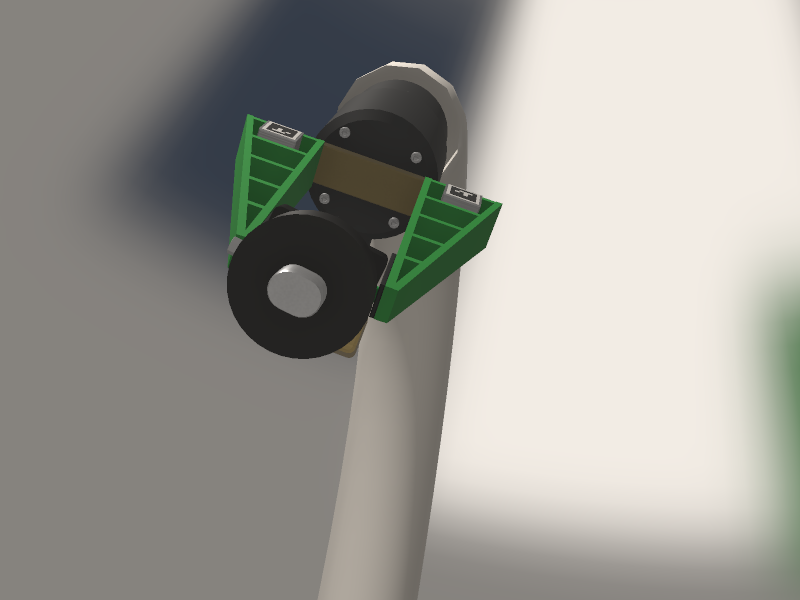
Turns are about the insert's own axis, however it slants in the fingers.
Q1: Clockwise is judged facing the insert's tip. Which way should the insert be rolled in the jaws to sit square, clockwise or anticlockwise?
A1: anticlockwise
